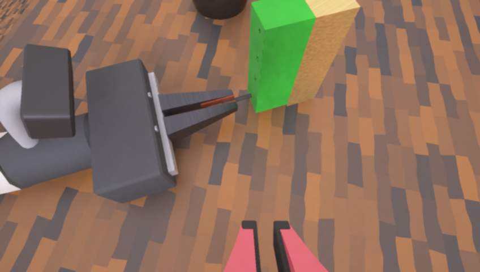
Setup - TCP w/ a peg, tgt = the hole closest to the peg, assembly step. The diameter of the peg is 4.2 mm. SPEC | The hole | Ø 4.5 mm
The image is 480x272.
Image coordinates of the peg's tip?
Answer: (250, 95)

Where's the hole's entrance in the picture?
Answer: (253, 95)

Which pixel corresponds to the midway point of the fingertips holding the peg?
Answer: (235, 99)

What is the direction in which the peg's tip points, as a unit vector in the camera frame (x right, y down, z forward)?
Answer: [0.93, -0.31, 0.20]

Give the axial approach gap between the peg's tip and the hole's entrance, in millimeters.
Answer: 2.6 mm

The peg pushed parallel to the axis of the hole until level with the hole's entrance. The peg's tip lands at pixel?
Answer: (253, 94)

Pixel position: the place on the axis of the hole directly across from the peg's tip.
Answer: (251, 96)
